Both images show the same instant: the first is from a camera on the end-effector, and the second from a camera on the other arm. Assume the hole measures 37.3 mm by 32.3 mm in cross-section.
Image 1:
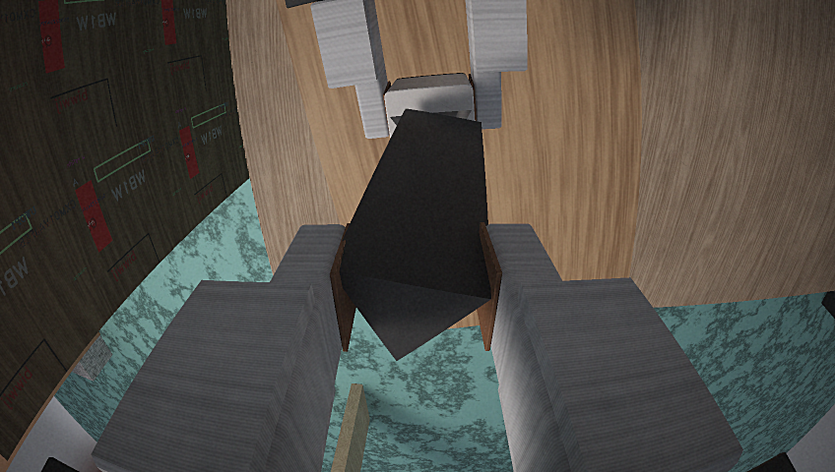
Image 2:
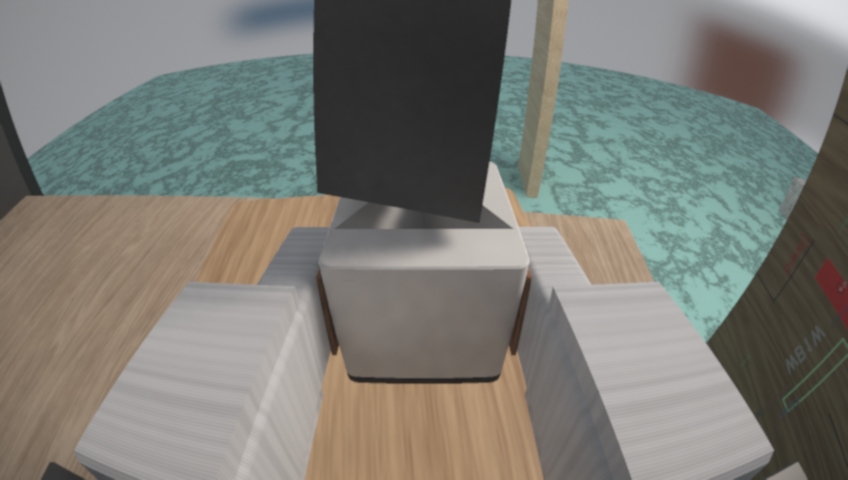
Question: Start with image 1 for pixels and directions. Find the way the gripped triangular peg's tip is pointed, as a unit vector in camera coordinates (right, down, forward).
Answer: [0.12, -0.61, 0.79]
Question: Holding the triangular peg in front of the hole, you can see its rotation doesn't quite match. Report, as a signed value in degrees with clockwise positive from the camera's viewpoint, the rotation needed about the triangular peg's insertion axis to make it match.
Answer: -14 degrees
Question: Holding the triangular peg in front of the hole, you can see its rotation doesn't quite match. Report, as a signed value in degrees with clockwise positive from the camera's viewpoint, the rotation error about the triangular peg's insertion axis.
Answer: +14 degrees
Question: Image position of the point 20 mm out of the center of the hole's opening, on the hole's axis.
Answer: (431, 149)
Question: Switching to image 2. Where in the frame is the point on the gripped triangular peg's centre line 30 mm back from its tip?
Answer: (417, 46)
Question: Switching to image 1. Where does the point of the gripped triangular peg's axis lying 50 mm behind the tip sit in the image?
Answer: (429, 190)
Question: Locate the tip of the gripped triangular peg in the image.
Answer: (439, 134)
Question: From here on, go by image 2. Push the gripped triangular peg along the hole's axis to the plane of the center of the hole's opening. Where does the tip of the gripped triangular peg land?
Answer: (408, 204)
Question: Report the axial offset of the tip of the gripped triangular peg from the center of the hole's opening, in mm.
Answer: 4 mm
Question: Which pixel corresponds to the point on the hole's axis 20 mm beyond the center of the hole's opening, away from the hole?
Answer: (423, 116)
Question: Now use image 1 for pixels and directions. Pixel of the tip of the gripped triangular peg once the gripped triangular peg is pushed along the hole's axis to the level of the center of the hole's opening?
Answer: (439, 131)
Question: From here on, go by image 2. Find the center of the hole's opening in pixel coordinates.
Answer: (423, 201)
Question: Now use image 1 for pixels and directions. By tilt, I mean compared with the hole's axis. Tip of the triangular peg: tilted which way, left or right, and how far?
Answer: 4° to the right
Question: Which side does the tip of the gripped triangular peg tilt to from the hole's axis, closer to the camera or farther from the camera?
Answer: closer
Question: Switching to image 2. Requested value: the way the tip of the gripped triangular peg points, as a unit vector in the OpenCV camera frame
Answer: [-0.07, 0.84, 0.54]
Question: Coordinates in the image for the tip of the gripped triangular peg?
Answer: (408, 187)
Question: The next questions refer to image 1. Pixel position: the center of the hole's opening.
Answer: (432, 135)
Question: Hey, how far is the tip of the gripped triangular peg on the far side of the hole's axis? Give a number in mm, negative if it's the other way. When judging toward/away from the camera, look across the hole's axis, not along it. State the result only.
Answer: -2
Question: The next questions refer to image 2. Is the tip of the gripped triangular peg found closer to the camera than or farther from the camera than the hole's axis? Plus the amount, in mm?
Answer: closer, 1 mm
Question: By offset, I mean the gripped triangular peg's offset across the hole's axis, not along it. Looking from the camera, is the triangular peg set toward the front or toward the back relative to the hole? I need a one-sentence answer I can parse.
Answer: It is set toward the front.
